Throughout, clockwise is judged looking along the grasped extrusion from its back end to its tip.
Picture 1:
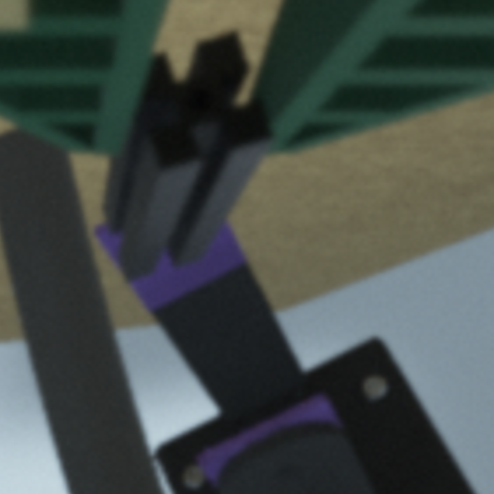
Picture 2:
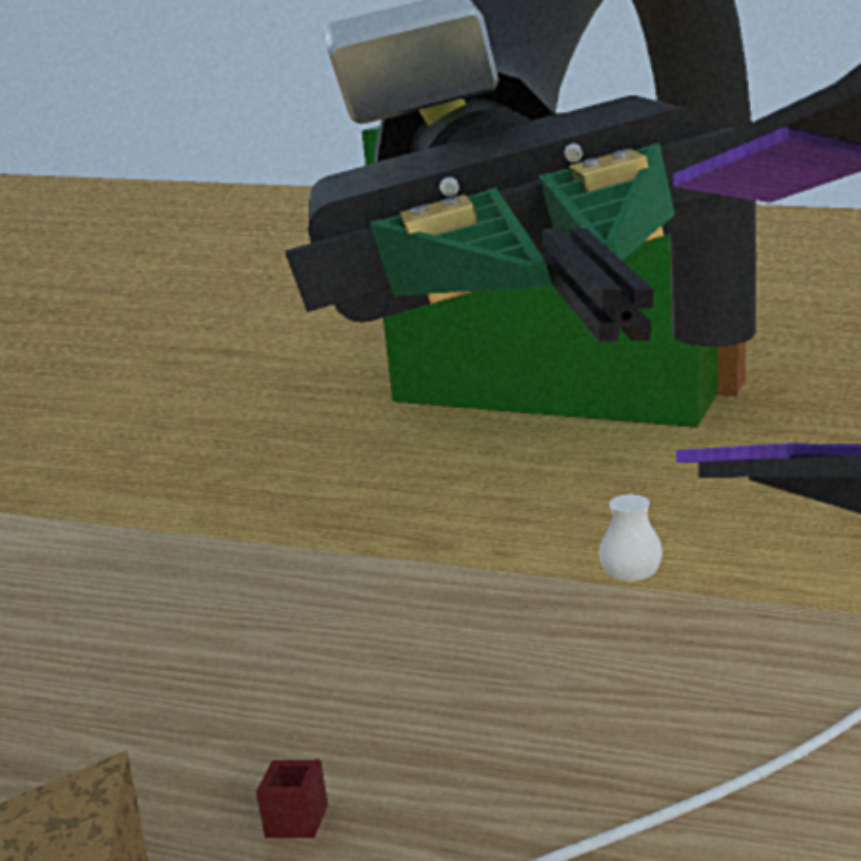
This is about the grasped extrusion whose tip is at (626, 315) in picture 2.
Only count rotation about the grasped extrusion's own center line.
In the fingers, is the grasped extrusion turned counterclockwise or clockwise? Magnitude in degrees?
17° counterclockwise
